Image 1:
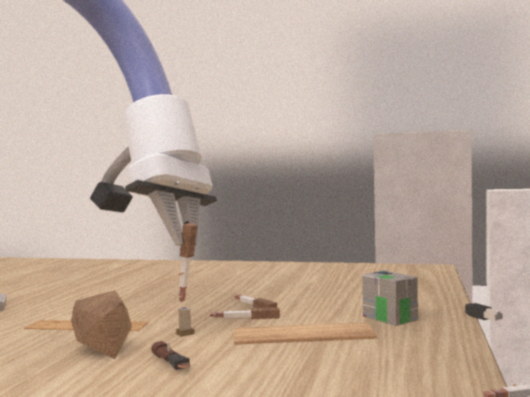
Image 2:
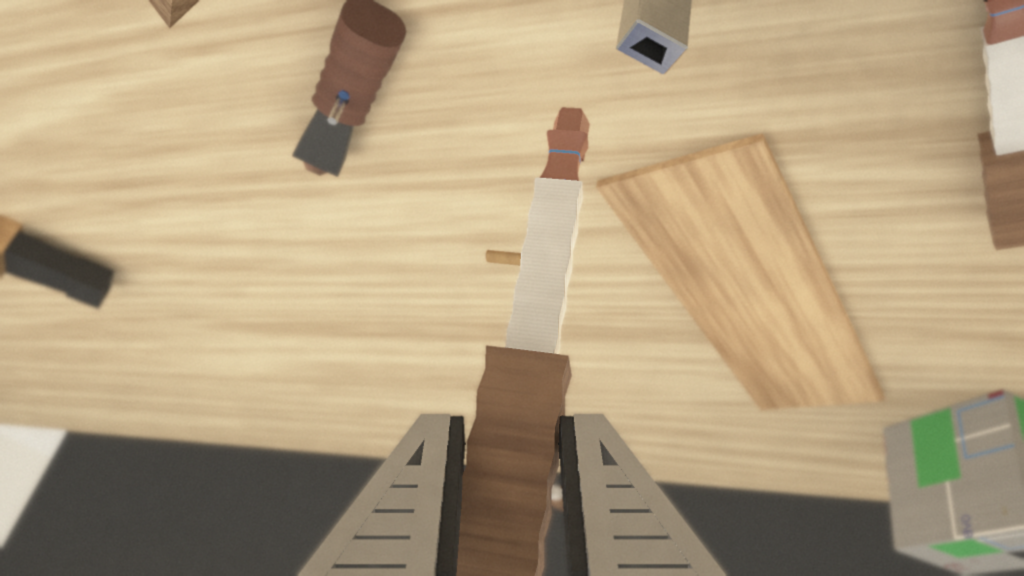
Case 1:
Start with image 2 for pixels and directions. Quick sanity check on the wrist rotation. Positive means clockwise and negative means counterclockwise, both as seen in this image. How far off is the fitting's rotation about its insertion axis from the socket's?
-30°
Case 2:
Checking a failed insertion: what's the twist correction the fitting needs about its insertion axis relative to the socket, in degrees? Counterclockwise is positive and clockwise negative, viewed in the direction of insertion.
-30°
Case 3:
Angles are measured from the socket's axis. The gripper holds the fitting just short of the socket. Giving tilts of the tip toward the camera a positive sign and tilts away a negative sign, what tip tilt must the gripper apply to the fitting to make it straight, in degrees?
-10°
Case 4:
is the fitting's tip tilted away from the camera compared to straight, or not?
no
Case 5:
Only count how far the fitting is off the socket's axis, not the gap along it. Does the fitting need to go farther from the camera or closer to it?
Closer to the camera, by 7 mm.
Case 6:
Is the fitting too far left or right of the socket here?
left
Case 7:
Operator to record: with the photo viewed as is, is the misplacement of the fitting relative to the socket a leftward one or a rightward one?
Leftward
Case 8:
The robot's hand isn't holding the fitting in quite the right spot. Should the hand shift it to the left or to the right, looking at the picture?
It should shift it to the right.
